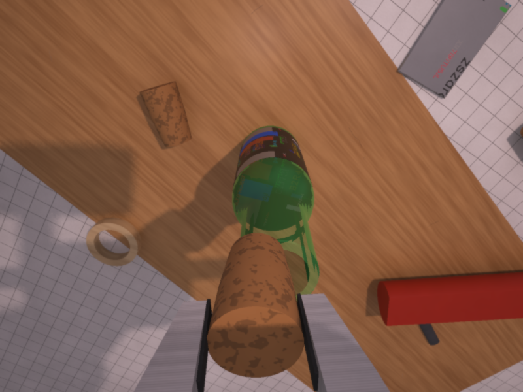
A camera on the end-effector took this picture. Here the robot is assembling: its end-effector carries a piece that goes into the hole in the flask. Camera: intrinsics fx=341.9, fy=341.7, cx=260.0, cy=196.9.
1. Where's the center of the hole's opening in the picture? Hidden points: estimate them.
[277, 275]

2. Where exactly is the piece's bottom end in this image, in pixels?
[257, 256]

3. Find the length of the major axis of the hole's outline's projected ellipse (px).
63 px

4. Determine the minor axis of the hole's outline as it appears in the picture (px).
51 px

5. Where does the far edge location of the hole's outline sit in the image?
[277, 300]

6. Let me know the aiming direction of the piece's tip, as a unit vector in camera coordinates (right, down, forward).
[0.00, -0.42, 0.91]

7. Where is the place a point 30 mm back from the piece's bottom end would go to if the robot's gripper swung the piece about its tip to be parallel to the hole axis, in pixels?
[254, 336]

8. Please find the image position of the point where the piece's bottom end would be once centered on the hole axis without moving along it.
[278, 278]

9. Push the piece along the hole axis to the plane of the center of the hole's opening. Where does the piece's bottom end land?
[257, 253]

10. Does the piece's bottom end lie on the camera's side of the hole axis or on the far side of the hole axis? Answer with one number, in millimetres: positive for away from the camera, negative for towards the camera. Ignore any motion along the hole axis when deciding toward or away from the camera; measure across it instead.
-8

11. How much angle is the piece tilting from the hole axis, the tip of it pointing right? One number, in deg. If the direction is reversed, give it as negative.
0

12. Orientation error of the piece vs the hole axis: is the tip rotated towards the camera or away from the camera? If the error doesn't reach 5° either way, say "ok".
ok
